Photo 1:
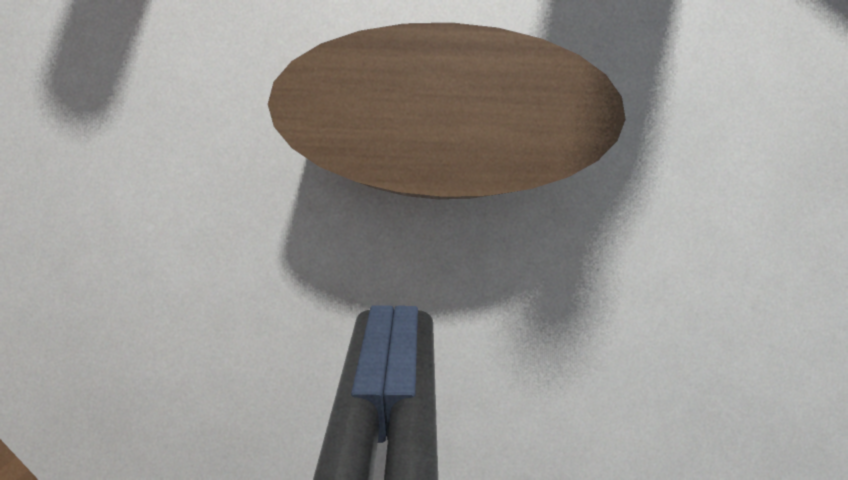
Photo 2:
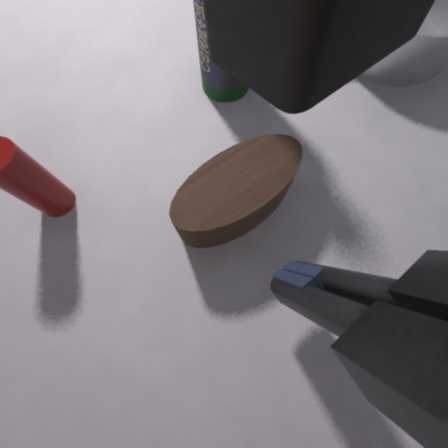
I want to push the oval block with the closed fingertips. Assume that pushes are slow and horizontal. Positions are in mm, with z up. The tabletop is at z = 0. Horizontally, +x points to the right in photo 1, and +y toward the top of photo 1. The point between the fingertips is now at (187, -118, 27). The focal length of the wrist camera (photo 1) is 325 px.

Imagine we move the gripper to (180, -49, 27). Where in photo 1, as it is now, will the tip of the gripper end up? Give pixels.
(373, 133)

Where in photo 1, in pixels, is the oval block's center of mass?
(443, 127)

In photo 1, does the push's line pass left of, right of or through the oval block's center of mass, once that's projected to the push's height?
Left of it

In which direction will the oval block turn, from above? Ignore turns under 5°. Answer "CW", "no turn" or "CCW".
CW

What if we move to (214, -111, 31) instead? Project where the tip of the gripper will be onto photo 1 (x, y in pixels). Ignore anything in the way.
(473, 314)

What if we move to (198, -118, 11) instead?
(427, 313)

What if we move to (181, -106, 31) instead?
(377, 299)

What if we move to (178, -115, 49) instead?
(360, 348)

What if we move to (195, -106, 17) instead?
(420, 288)

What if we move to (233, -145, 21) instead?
(517, 391)
